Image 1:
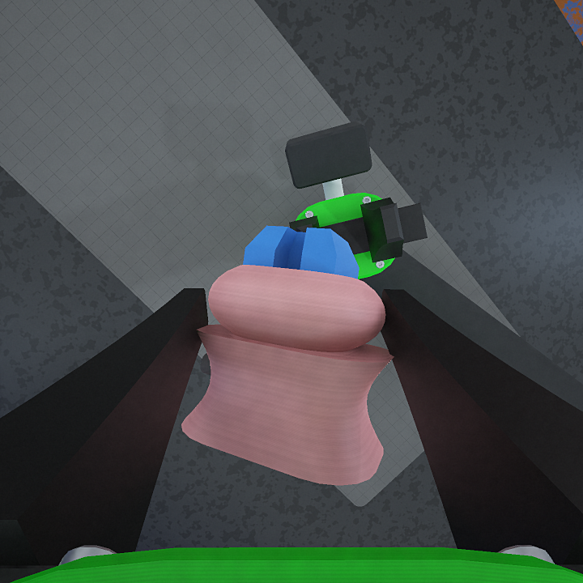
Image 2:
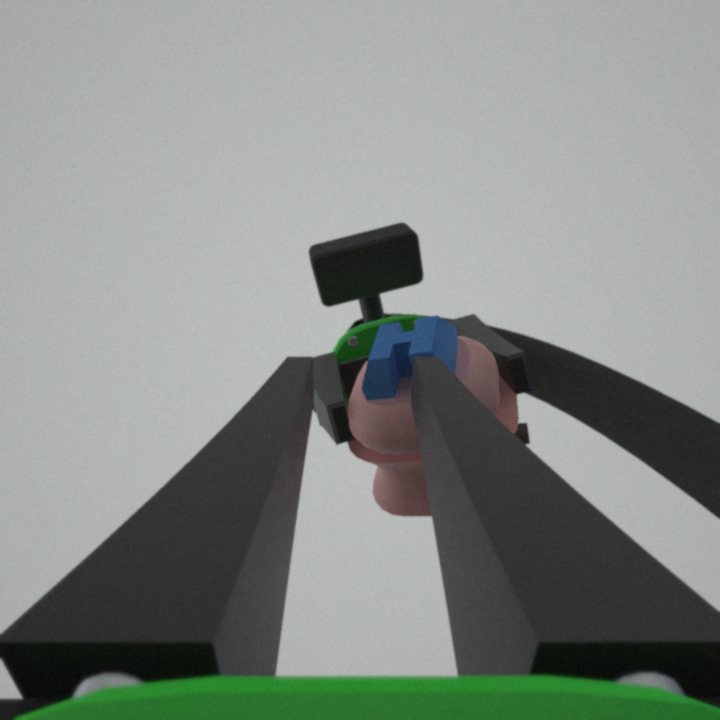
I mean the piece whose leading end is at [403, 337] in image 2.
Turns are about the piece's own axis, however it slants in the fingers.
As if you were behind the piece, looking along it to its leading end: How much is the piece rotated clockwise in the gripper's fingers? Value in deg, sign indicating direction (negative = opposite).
-24

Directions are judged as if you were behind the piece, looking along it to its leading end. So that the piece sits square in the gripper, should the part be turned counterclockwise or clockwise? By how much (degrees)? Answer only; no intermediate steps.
24 degrees clockwise

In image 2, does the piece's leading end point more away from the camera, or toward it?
toward
